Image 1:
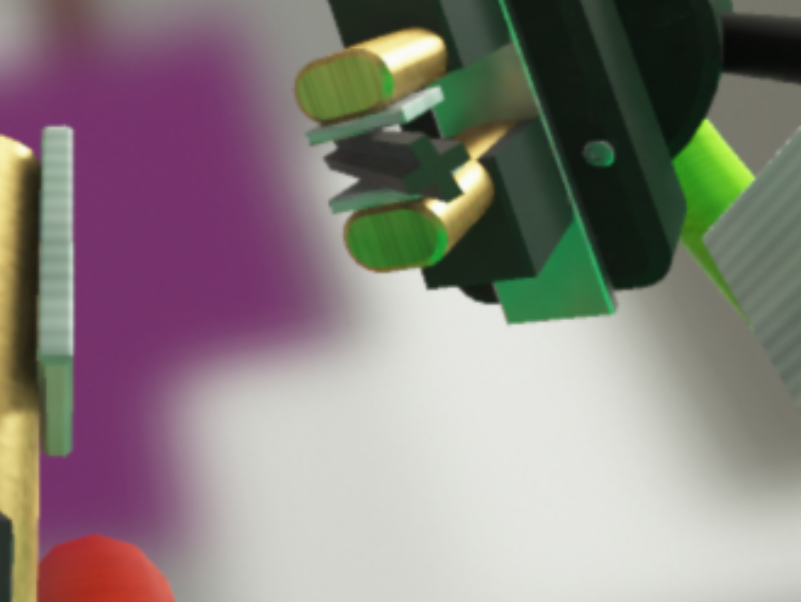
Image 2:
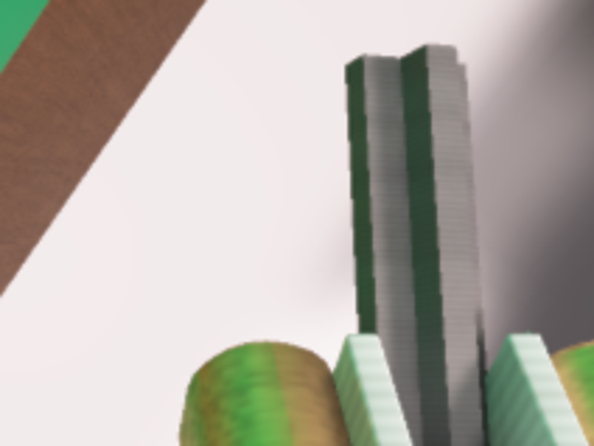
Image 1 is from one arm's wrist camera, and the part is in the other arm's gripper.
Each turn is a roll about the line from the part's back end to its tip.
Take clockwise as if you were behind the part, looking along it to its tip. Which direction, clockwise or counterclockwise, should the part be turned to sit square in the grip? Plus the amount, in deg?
Counterclockwise, 14.5°

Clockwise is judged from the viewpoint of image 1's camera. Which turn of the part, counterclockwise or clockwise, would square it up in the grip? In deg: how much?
Clockwise, 14.5°

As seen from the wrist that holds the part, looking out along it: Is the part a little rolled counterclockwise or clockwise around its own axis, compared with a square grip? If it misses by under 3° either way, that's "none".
Clockwise

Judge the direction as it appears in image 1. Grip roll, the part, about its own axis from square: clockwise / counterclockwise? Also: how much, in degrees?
Counterclockwise, 14.5°
